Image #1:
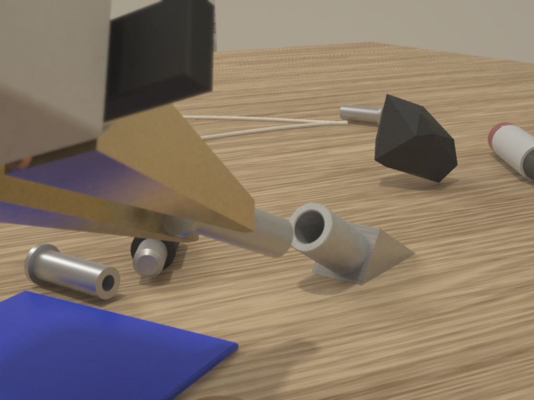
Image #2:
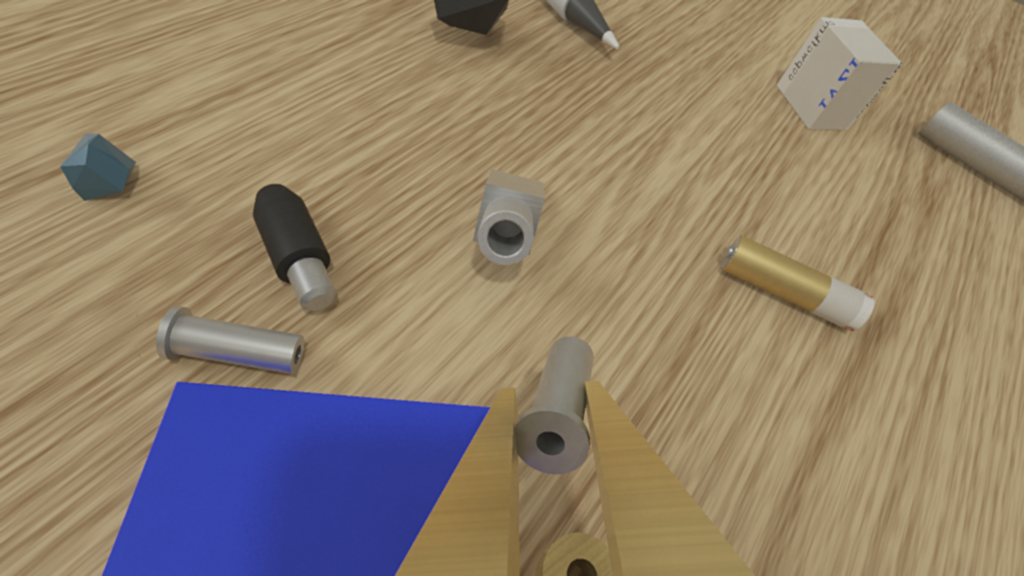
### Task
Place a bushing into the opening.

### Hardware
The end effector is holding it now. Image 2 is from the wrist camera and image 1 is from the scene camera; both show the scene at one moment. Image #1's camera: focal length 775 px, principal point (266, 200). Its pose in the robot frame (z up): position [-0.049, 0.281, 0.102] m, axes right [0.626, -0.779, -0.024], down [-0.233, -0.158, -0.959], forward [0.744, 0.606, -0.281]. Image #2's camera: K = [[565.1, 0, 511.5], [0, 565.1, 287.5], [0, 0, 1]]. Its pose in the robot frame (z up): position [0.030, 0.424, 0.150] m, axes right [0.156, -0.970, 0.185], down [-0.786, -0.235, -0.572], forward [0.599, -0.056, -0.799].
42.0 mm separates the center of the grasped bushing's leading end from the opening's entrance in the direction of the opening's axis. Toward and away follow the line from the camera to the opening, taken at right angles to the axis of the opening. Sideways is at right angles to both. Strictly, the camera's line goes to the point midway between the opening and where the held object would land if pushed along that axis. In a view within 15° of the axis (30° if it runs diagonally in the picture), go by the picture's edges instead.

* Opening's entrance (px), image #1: (308, 226)
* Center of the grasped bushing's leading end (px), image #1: (278, 237)
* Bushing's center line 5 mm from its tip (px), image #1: (264, 233)
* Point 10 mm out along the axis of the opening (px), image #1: (292, 216)
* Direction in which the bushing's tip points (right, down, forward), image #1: [0.69, 0.26, 0.68]
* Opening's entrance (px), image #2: (505, 238)
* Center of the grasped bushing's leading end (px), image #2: (571, 356)
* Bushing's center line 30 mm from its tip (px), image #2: (552, 433)
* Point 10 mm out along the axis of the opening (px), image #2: (504, 247)
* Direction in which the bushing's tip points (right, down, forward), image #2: [0.21, -0.38, 0.90]
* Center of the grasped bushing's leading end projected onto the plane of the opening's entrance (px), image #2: (561, 296)
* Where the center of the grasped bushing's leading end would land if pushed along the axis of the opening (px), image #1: (350, 280)
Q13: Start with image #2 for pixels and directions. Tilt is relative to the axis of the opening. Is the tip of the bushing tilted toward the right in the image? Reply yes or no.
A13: yes
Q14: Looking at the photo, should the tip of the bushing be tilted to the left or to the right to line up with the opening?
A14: To the left.
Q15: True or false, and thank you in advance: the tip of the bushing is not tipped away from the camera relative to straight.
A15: True
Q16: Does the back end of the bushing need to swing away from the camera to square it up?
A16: No
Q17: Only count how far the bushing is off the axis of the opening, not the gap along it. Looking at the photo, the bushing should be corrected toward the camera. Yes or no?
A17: Yes
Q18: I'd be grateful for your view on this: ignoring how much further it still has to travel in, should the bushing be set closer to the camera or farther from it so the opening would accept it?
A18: closer
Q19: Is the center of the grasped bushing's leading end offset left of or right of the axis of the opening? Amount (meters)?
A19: Right, 0.0162 m
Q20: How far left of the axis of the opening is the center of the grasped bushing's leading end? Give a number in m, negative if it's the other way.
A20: -0.0162
